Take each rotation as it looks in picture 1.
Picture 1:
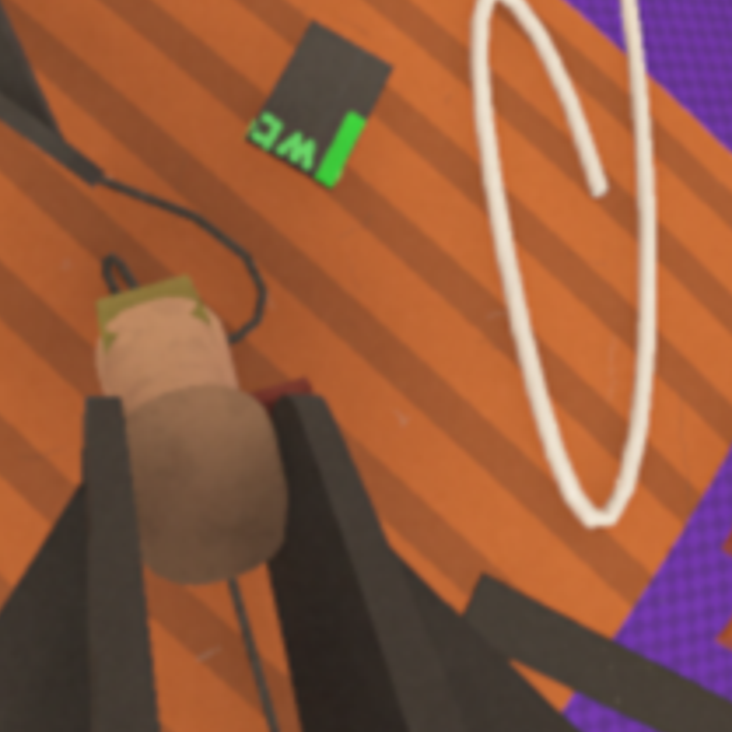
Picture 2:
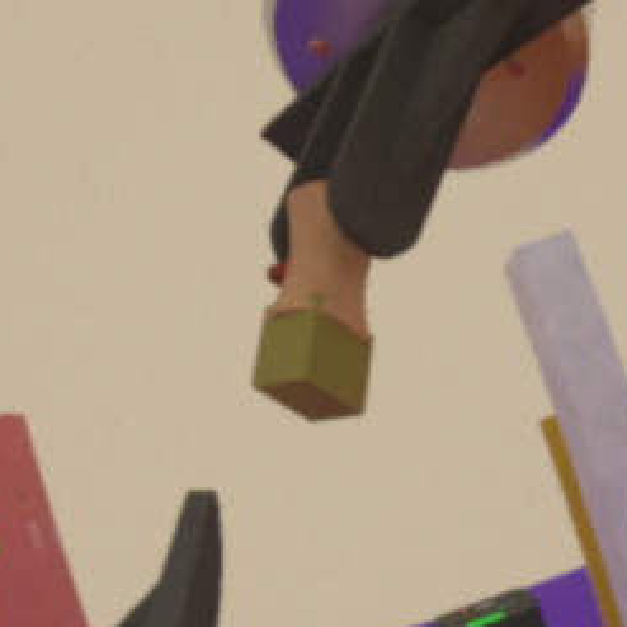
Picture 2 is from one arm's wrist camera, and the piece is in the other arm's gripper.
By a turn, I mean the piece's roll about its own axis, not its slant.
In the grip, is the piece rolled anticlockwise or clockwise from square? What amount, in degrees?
anticlockwise, 17 deg
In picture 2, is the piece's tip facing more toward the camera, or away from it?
toward
